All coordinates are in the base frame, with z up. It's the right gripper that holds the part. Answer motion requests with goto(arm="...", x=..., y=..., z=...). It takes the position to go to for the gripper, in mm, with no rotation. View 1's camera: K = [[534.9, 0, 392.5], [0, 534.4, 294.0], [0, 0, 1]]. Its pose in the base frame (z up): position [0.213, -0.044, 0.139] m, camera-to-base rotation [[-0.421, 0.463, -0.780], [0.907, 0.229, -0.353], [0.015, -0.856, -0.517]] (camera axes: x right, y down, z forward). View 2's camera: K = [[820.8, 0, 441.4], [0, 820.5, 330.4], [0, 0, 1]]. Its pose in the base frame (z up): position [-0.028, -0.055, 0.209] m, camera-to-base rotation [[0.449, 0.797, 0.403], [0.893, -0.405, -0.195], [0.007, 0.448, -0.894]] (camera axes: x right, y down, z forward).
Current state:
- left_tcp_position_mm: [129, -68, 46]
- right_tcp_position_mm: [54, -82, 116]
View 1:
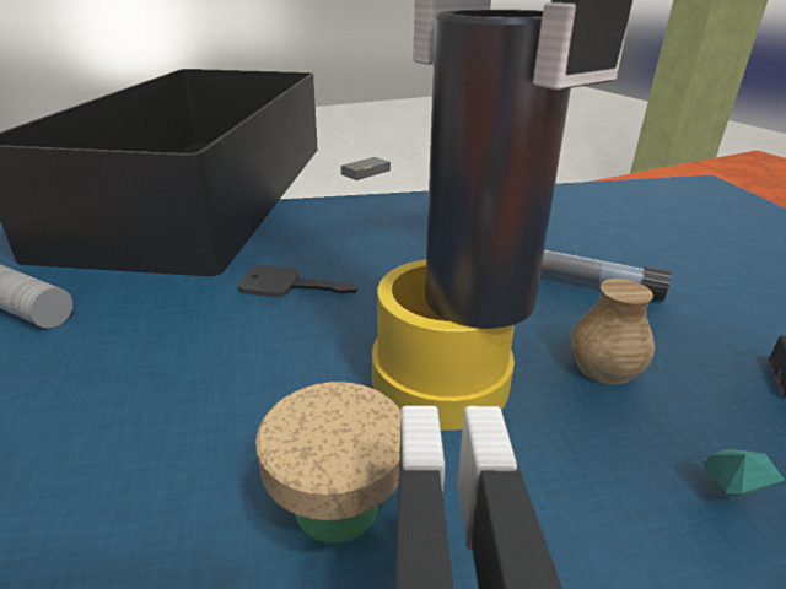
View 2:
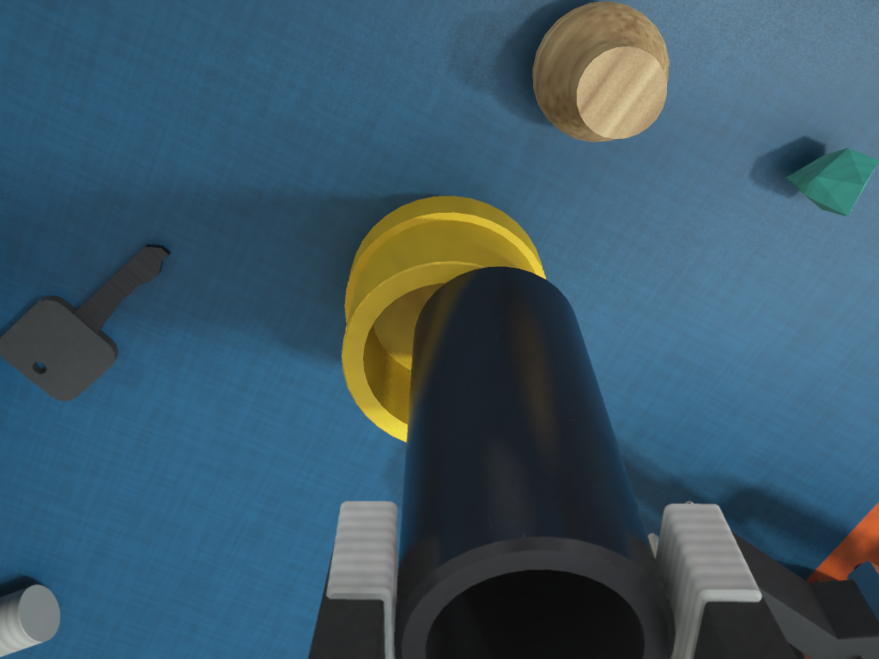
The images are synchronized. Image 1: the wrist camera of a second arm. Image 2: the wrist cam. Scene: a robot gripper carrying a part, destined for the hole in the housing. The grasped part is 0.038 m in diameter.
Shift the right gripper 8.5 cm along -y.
goto(arm="right", x=54, y=-167, z=116)
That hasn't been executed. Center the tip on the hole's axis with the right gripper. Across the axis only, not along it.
goto(arm="right", x=54, y=-94, z=116)
